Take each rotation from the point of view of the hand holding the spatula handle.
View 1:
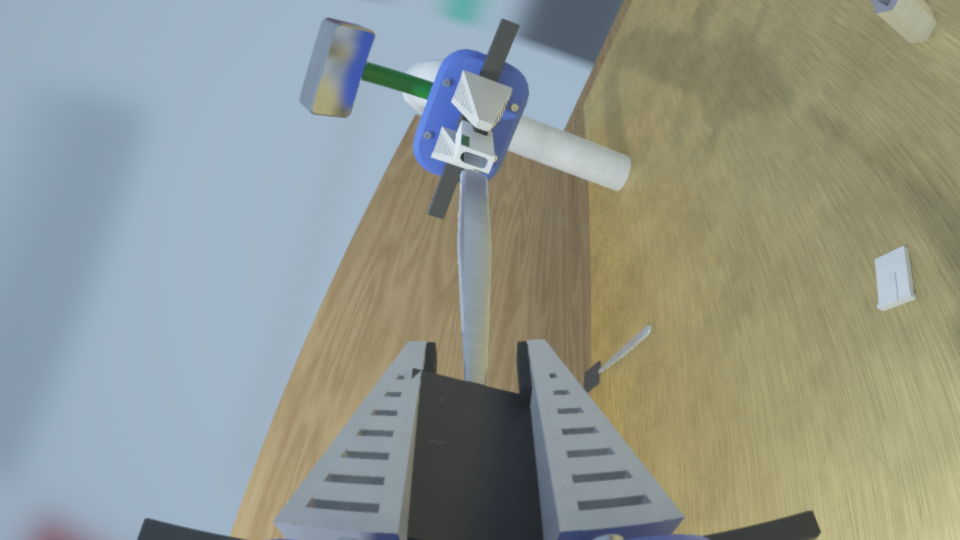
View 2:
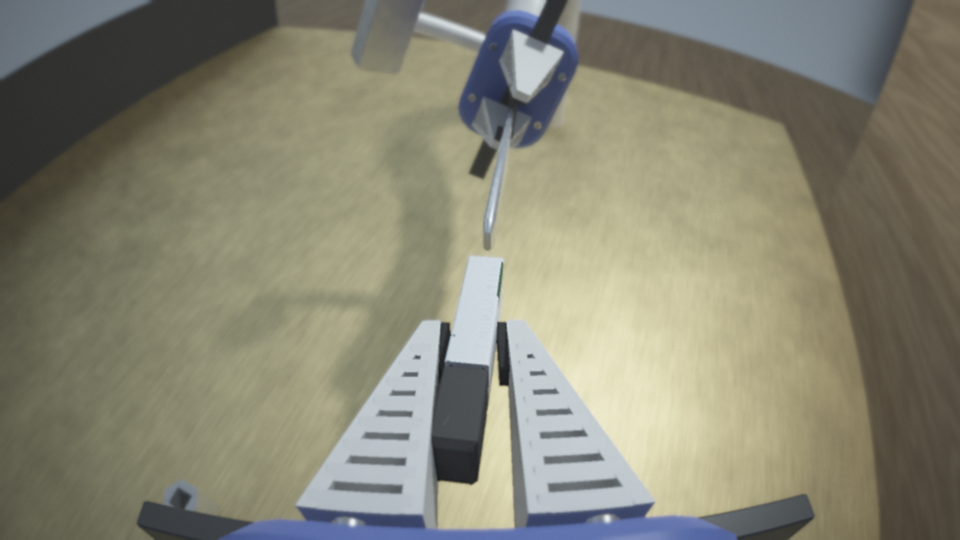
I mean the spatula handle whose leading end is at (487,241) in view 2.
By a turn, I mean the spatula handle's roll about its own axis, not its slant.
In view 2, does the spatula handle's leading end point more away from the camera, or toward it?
Toward
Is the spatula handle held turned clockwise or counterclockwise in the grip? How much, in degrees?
Clockwise, 21.4°
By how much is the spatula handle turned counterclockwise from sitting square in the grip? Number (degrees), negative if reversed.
-21.4
